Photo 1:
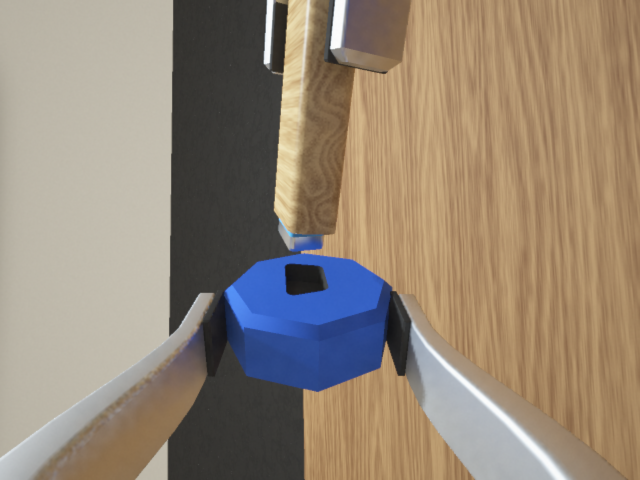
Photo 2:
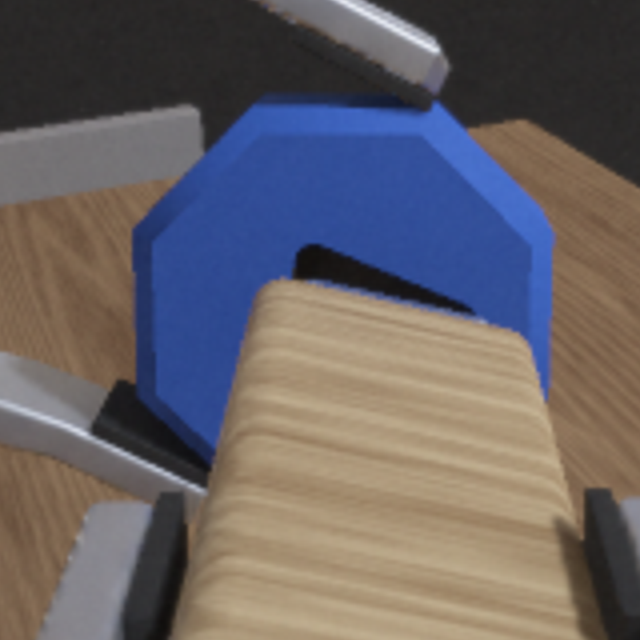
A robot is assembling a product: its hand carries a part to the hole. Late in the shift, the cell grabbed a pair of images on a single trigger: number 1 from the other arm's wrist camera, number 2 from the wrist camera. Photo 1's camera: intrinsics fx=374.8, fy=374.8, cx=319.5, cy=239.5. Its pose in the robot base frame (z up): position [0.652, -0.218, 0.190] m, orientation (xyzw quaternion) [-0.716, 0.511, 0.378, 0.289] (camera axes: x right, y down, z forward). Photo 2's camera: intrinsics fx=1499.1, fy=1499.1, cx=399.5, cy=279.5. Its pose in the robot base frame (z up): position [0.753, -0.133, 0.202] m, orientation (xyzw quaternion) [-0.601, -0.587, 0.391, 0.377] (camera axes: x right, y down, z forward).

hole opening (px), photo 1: (305, 277)
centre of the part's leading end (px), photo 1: (300, 241)
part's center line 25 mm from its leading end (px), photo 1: (309, 145)
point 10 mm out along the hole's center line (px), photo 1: (305, 243)
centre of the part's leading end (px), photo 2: (384, 341)
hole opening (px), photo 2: (372, 324)
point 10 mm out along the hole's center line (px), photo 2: (370, 350)
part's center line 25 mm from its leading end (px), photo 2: (385, 455)
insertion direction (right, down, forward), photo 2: [0.00, -0.22, 0.98]
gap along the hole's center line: 10 mm
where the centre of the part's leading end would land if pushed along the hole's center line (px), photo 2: (386, 314)
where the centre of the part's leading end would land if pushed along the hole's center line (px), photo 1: (300, 276)

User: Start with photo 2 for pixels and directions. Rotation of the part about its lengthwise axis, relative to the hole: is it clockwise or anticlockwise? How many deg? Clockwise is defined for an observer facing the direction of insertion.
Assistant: anticlockwise, 9°

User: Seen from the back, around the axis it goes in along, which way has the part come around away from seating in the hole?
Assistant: Counterclockwise

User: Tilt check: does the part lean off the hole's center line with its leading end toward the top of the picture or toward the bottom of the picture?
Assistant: up

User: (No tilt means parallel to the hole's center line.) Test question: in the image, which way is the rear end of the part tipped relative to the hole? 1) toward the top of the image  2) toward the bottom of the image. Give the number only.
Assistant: 2

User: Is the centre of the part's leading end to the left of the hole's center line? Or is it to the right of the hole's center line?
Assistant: right

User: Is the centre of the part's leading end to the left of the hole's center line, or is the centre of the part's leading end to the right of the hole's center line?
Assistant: right

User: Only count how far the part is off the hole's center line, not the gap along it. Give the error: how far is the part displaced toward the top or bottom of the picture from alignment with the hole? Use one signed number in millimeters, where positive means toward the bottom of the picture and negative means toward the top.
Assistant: -1 mm

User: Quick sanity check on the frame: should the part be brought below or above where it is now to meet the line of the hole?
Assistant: Below
